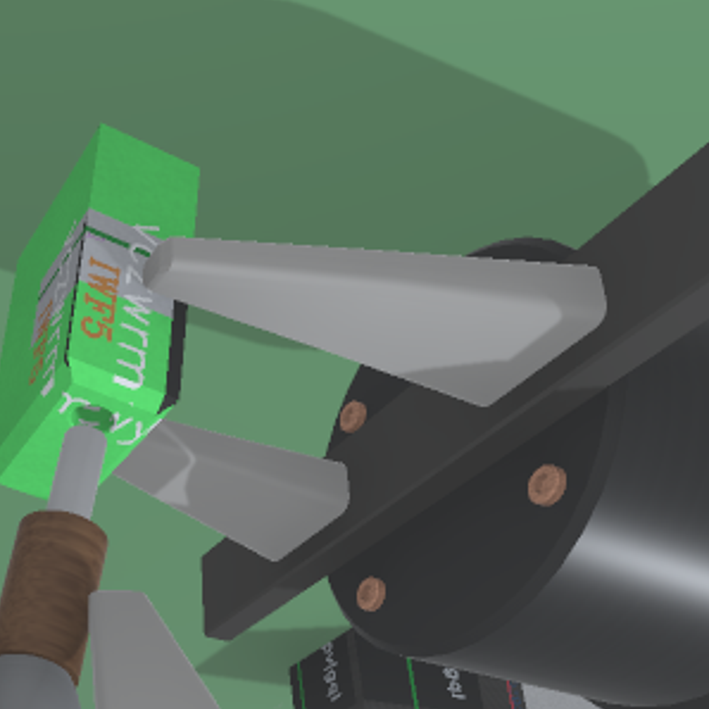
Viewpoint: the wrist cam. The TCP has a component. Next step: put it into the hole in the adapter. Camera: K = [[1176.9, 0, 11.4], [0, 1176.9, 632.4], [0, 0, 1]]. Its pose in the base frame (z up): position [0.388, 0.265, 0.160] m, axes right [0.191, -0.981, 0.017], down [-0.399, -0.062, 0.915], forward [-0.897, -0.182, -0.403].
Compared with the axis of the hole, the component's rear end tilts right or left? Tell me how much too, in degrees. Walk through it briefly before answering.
Tip at [86, 438]
30 mm back along its center line: [28, 685]
If it were straight, that would be at [53, 689]
The difference has a component of 25.4 px left
At about 10.33 px/mm, that's 25.4 / 10.33 = 2.5 mm
Its rear end leans asin(2.5 / 30) = 5° that way, so its tip points right
So: Left, 5°
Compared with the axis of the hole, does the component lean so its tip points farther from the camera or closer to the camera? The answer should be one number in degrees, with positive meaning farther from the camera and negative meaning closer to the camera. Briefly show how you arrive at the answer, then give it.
If it were straight, the component would be seen about 54° from end-on
It's seen about 54° from end-on
Its rear end leans 54 - 54 = 0°
So: 0
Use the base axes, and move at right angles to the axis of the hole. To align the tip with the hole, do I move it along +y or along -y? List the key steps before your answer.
Move right ≈ 0.4 mm, along [0.18, -0.97, 0.15]
Move farther from the camera ≈ 5.4 mm, along [-0.98, -0.17, 0.05]
y: 0.4 × -0.97 + 5.4 × -0.17 = -1.3 mm
So: -y
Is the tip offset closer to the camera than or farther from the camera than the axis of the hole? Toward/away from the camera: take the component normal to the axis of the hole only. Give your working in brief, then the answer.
Tip at [86, 438], hole at [92, 420]
Gap along the axis ≈ 6.6 mm
Pushed straight in, it lands at [92, 390]
Its miss has a component of 30.3 px closer to the camera
Scale that way ≈ 5.56 px/mm
Offset = 30.3 / 5.56 = 5.4 mm
So: Closer
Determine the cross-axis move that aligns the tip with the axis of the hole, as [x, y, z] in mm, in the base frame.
[-5.3, -1.3, 0.3]
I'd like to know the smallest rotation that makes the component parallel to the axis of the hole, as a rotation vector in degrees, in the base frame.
[5, 1, 0]
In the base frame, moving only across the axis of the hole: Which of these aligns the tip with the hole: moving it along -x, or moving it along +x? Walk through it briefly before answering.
Move right ≈ 0.4 mm, along [0.18, -0.97, 0.15]
Move farther from the camera ≈ 5.4 mm, along [-0.98, -0.17, 0.05]
x: 0.4 × 0.18 + 5.4 × -0.98 = -5.2 mm
So: -x
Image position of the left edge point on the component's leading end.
[64, 434]
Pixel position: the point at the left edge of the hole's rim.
[69, 417]
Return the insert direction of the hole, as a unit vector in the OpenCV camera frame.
[0.13, -0.88, 0.45]
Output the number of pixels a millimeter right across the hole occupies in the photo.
8.7
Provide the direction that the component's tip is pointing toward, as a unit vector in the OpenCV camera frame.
[0.21, -0.87, 0.44]
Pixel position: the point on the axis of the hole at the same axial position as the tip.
[86, 467]
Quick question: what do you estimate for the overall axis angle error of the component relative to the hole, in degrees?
5°
